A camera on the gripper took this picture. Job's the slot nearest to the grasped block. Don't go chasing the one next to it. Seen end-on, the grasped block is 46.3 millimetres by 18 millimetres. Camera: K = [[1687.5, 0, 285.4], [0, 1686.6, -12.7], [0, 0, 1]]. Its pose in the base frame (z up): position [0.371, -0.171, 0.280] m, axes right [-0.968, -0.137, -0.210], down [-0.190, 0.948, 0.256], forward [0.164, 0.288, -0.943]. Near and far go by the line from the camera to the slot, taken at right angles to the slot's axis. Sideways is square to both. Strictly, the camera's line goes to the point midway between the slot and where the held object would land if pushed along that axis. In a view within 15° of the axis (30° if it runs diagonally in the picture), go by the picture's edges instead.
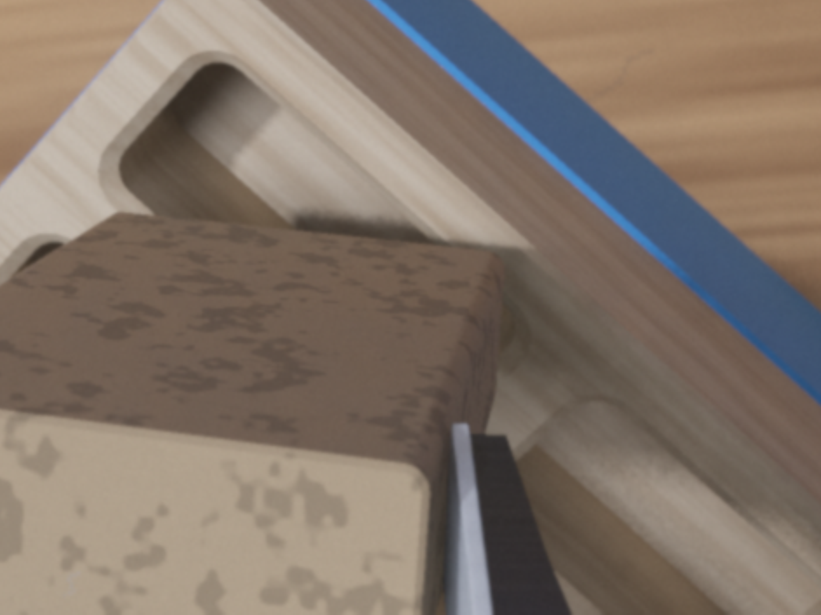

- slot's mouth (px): (310, 254)
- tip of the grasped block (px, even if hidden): (297, 307)
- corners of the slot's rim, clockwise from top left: (212, 53), (528, 335), (405, 448), (100, 176)
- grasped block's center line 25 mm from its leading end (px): (248, 368)
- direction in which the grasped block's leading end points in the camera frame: [0.20, -0.06, 0.98]
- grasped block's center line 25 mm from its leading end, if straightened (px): (246, 416)
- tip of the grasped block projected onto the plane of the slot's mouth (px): (318, 261)
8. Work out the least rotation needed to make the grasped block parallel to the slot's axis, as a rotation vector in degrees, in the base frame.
[-11, -1, 0]
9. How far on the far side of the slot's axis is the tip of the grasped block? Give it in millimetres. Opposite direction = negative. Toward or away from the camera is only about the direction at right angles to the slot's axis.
0.3
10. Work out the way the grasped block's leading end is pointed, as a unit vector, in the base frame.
[-0.02, 0.20, -0.98]
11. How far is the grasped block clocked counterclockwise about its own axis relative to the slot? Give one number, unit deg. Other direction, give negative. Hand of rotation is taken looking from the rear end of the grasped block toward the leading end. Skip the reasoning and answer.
39
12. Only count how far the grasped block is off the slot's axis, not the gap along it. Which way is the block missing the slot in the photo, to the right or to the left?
It's missing it to the right.
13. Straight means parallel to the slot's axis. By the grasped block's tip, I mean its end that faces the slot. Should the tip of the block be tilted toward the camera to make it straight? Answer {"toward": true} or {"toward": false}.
{"toward": true}
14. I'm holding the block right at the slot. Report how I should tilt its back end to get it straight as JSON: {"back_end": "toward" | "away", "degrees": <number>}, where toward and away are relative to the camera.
{"back_end": "away", "degrees": 11}
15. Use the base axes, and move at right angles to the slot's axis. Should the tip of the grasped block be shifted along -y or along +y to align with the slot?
-y
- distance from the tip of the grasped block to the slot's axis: 1.3 mm
